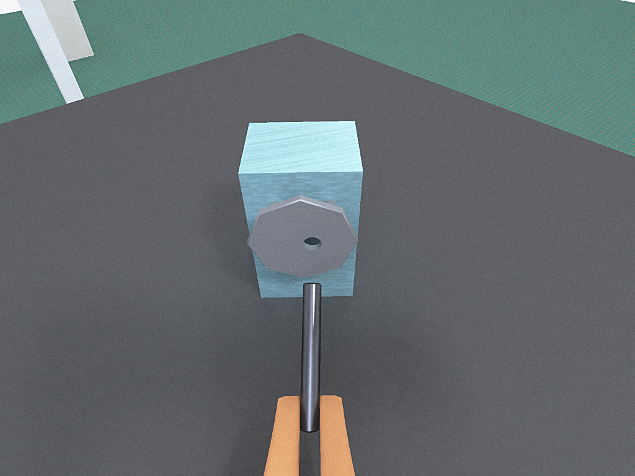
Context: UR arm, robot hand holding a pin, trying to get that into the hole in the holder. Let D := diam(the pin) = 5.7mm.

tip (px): [312, 283]
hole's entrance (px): [312, 243]
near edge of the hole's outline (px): [312, 237]
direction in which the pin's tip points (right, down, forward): [0.02, -0.98, 0.21]
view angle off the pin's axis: 85°
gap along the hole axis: 17.1 mm
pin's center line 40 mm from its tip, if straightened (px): [313, 415]
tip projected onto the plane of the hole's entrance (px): [312, 244]
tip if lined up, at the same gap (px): [312, 283]
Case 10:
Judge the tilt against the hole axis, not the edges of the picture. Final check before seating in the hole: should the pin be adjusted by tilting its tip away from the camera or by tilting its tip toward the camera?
It should be adjusted by tilting its tip 33° away from the camera.
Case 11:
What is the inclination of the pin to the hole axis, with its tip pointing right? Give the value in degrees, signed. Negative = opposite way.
1
